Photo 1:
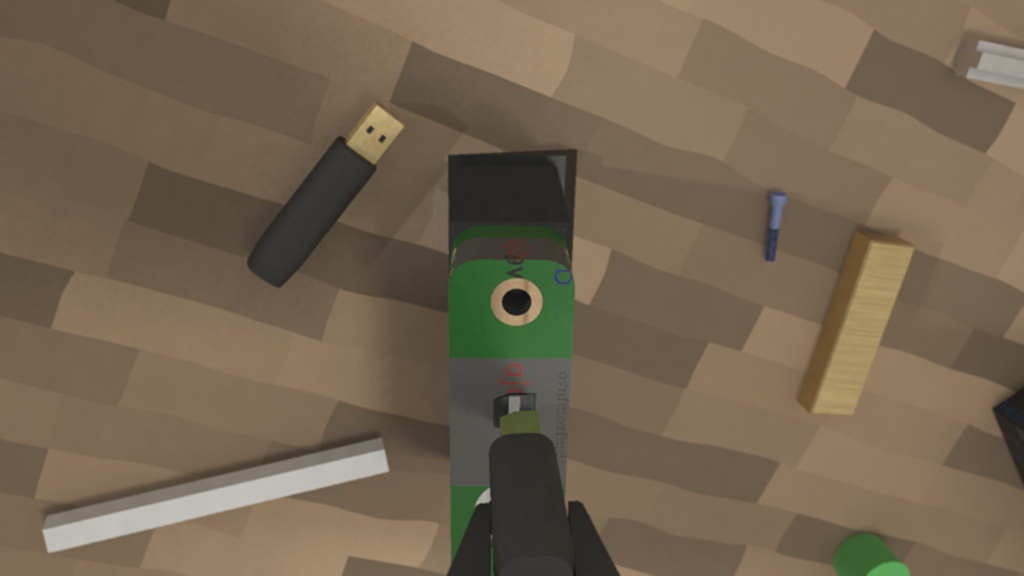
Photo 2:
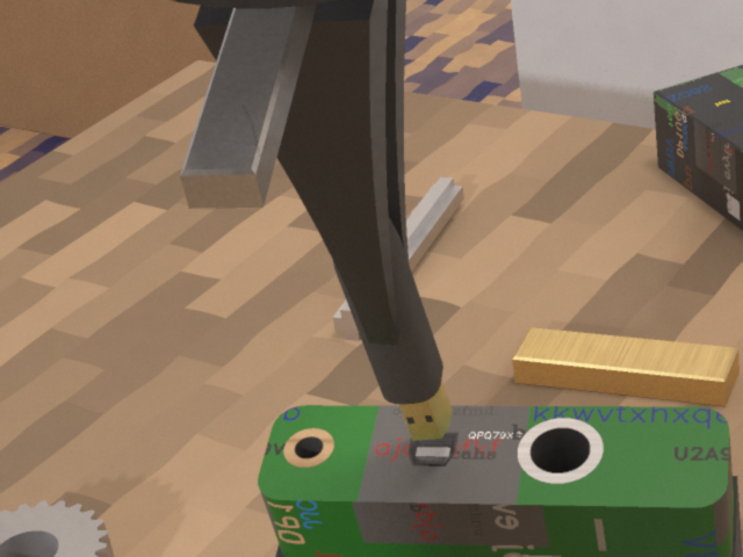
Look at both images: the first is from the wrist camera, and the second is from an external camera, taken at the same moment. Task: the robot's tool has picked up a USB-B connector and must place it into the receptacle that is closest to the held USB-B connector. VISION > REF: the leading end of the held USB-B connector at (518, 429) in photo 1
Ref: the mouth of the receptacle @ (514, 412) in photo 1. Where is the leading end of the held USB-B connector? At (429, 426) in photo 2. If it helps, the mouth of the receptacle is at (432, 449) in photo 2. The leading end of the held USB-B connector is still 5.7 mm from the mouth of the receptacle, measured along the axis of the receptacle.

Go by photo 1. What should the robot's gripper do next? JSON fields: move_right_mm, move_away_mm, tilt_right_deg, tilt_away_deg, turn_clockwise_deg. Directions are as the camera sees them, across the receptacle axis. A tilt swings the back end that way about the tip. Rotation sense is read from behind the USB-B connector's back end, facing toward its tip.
{"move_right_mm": -0.8, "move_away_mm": -0.4, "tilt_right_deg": -1, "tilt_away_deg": 5, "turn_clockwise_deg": 2}
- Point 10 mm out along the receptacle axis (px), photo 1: (515, 439)
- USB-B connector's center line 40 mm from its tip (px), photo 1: (532, 547)
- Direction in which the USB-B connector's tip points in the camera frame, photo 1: [-0.05, -0.30, 0.95]
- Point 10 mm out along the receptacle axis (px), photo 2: (423, 413)
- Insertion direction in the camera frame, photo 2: [0.18, 0.72, 0.67]
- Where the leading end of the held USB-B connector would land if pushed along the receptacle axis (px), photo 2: (434, 446)
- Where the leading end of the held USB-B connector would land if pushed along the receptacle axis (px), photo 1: (518, 414)
